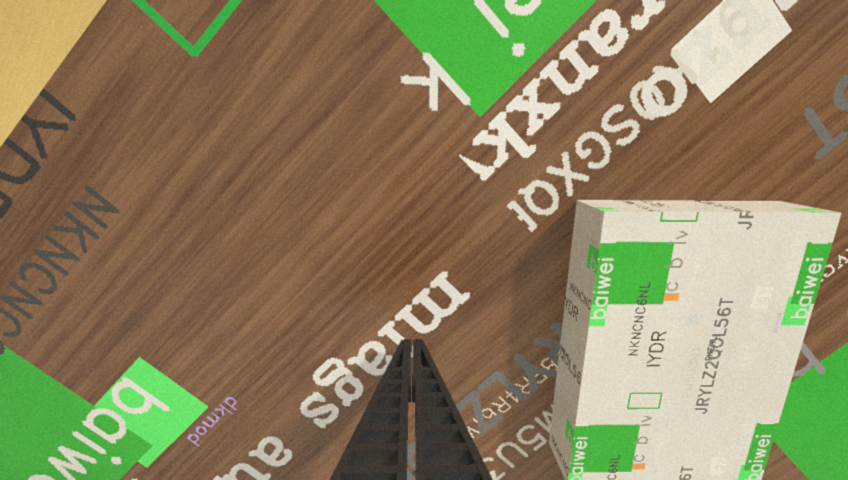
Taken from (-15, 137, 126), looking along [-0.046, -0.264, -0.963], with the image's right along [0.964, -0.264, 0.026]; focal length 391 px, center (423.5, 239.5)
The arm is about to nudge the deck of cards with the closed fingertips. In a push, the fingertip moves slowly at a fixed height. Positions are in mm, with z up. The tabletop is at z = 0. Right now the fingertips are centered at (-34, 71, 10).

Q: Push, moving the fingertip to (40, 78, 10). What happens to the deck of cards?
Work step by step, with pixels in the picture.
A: The push goes from (412, 346) to (629, 271).
In the picture, it goes mostly right.
The center of mass is at (671, 346).
The push's line passes above the center of mass.
Pushing right, above the center of mass, turns it clockwise.
Answer: It slides, and turns clockwise by about 20° (seen from above).

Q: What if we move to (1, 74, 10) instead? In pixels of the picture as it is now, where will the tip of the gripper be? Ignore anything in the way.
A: (512, 313)
